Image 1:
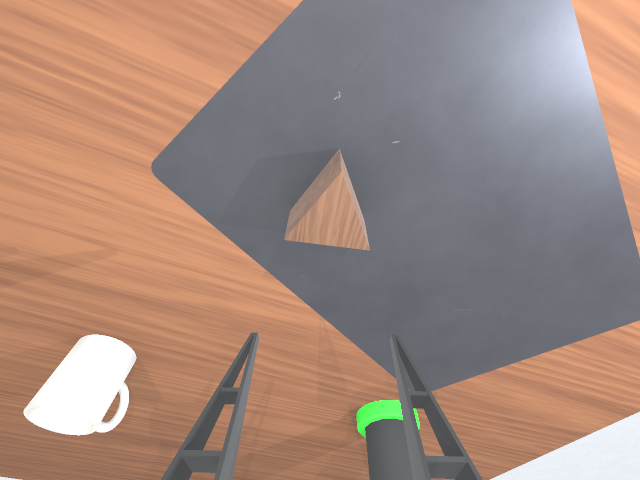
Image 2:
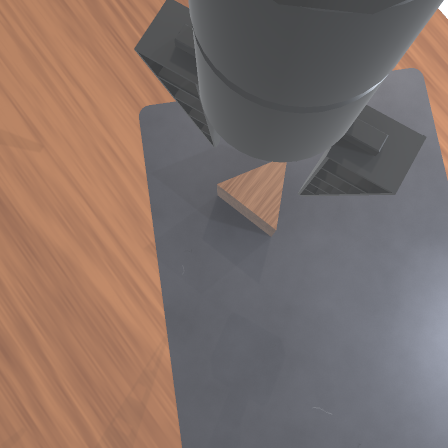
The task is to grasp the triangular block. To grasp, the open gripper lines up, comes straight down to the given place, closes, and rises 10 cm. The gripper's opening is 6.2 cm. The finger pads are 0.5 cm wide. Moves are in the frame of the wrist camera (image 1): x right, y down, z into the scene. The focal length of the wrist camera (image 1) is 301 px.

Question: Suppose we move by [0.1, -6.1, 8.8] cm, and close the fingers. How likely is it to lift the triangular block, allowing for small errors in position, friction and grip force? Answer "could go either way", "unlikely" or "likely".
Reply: could go either way

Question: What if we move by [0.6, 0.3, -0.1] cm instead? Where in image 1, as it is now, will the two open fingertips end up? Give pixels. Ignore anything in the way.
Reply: [270, 343] and [403, 345]

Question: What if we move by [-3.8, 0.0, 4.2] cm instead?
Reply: [210, 313] and [312, 315]
